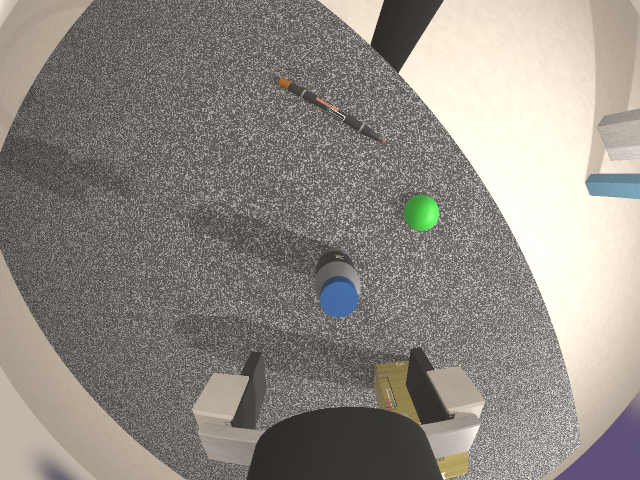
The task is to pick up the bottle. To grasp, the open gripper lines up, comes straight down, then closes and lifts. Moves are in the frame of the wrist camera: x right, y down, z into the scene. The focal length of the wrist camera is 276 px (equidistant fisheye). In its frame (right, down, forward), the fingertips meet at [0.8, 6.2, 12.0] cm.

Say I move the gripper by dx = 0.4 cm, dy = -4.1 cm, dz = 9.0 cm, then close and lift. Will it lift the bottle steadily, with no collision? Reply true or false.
false
